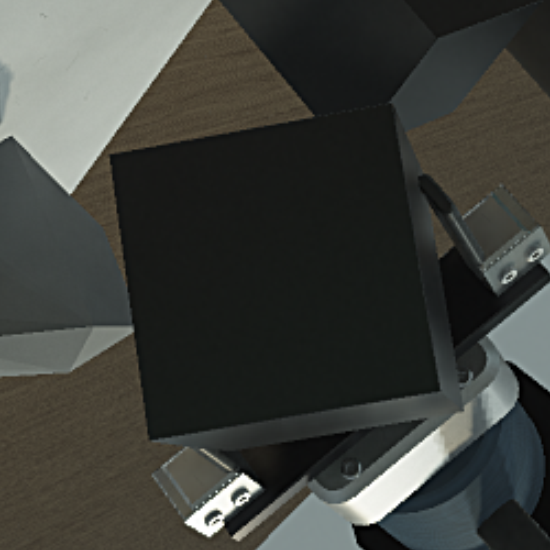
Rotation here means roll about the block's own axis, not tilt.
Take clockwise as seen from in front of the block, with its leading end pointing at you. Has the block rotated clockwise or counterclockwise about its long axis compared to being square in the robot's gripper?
Clockwise
